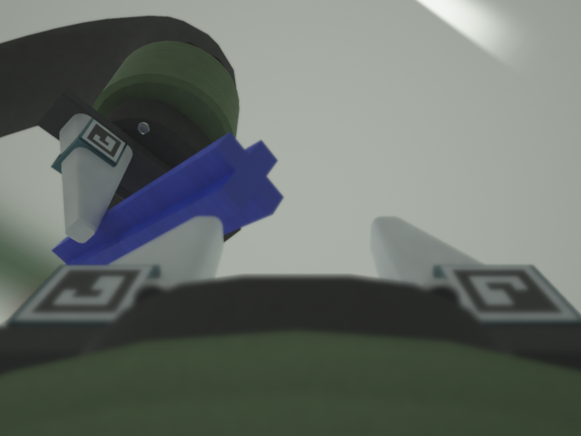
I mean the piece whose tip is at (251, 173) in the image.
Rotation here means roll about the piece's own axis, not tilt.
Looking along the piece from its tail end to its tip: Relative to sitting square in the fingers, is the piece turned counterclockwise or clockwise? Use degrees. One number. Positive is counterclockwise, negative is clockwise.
12.6

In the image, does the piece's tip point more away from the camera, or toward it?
Toward

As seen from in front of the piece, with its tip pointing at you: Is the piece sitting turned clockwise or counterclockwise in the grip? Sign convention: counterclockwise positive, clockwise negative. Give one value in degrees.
-12.6

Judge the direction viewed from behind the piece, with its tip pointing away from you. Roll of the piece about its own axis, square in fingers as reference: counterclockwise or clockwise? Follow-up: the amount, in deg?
Counterclockwise, 12.6 degrees
